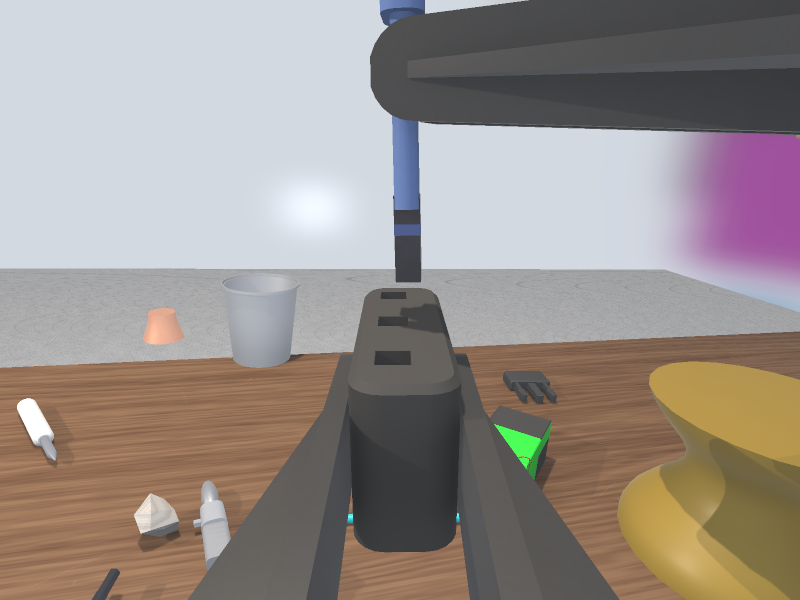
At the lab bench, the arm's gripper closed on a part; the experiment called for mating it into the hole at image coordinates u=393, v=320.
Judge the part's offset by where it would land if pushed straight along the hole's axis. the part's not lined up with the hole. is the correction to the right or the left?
to the left
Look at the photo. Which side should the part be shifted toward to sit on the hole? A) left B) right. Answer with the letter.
A
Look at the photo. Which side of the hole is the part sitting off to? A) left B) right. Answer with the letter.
B
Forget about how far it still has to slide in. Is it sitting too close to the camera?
No
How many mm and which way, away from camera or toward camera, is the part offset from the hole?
7.6 mm away from the camera.
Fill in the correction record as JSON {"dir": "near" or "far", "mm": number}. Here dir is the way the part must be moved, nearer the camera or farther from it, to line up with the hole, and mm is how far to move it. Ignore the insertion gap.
{"dir": "near", "mm": 7.6}
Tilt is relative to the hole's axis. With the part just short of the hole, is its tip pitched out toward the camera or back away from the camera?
Out toward the camera
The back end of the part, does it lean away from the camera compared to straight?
Yes
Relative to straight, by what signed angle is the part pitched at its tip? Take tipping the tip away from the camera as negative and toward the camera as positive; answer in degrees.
+2°
